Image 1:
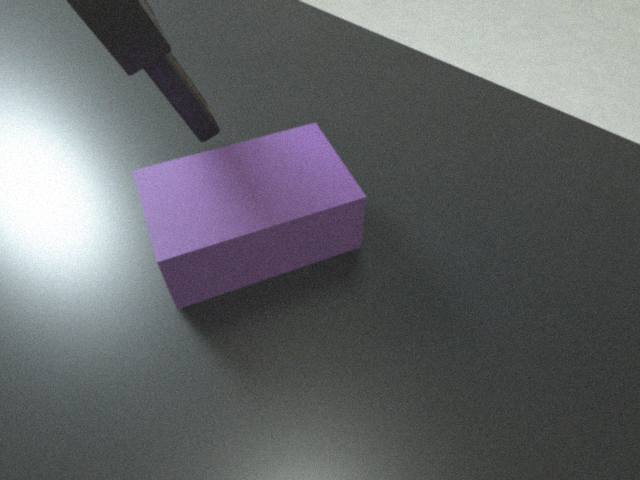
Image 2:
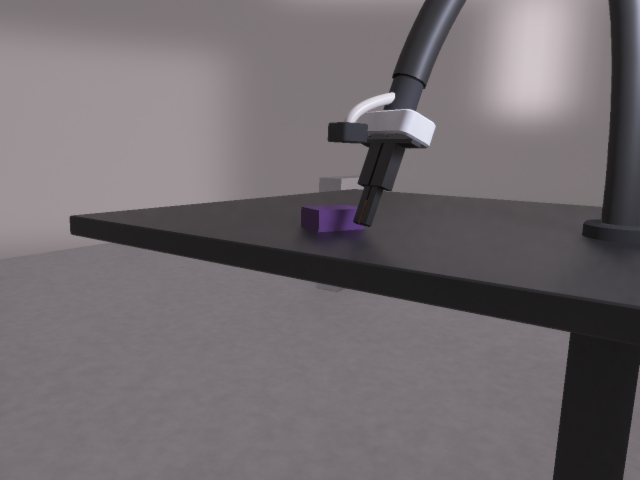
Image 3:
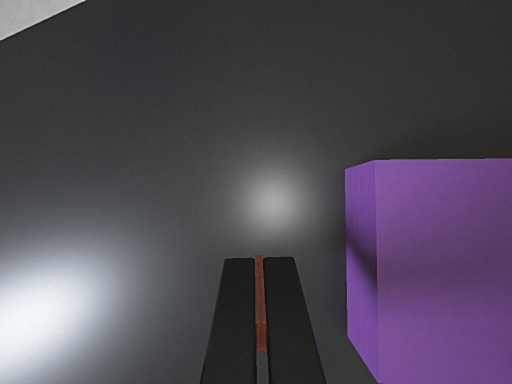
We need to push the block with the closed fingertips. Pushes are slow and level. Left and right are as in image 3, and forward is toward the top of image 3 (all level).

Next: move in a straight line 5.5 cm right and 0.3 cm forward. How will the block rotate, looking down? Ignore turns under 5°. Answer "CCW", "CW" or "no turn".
no turn
